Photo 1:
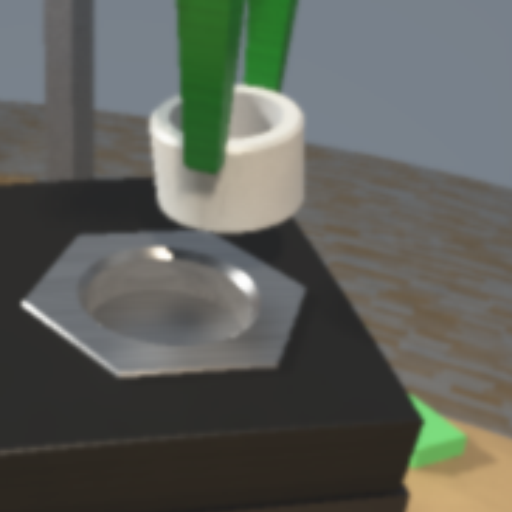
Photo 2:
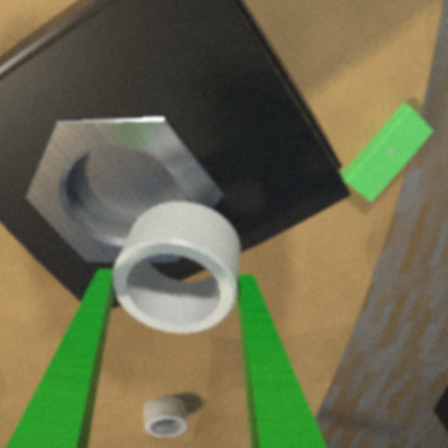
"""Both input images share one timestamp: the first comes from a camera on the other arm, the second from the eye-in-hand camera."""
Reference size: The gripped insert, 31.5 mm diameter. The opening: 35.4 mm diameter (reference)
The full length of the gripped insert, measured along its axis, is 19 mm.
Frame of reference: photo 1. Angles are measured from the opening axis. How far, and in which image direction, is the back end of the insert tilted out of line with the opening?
8° to the left

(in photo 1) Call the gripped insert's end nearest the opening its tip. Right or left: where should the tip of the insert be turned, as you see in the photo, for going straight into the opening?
left

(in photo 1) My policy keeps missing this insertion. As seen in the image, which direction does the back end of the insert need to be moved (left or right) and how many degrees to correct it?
Right, 8 degrees

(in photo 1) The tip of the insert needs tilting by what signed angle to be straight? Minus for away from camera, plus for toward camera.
+5°

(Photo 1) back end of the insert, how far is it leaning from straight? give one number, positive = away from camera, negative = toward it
-5°

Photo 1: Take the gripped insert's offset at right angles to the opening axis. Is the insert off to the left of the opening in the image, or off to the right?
It's off to the right.

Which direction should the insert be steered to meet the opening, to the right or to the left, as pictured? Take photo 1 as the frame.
It should be steered to the left.

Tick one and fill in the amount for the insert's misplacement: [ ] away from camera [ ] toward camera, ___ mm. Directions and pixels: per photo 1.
Away from camera, 17 mm
